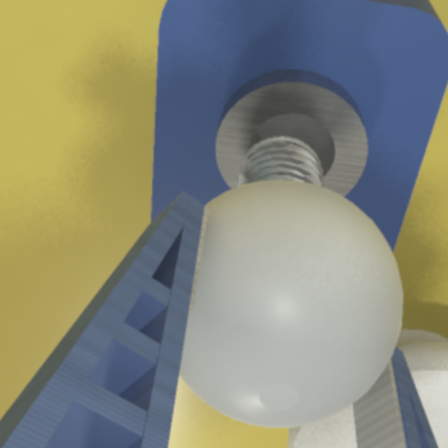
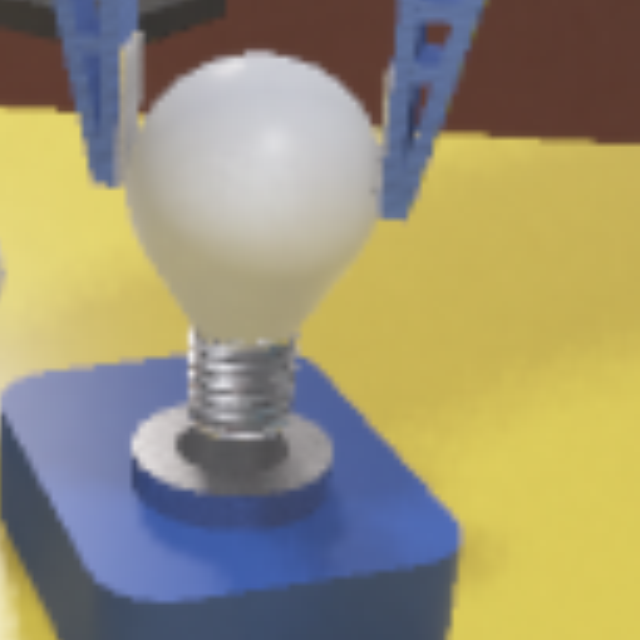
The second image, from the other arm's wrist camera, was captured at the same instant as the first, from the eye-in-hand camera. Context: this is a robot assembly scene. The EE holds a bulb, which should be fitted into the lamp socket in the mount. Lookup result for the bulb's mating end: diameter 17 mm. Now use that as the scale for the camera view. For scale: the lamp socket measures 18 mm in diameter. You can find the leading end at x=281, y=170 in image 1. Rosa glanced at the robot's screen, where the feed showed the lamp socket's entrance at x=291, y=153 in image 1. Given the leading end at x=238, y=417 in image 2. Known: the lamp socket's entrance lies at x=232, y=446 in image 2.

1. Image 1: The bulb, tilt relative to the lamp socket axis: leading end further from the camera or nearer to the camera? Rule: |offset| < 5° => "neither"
neither
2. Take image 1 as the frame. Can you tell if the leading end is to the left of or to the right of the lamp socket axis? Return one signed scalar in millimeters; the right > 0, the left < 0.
-2.1
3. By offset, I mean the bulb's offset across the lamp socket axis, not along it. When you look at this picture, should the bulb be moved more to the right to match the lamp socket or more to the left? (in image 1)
right
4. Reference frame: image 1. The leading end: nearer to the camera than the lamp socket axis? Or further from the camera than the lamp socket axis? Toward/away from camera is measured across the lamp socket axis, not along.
Further
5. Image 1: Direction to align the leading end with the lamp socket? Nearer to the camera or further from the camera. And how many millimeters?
1.9 mm nearer
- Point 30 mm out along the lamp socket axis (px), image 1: x=292, y=242
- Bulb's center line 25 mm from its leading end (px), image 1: x=280, y=246
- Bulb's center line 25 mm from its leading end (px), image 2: x=247, y=271
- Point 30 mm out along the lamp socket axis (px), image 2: x=242, y=270
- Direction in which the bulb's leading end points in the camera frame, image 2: [0.03, 0.86, 0.51]
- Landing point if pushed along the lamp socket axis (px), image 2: x=237, y=438
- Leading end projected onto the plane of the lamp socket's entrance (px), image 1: x=281, y=161
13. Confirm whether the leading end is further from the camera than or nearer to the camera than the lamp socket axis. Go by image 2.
Further
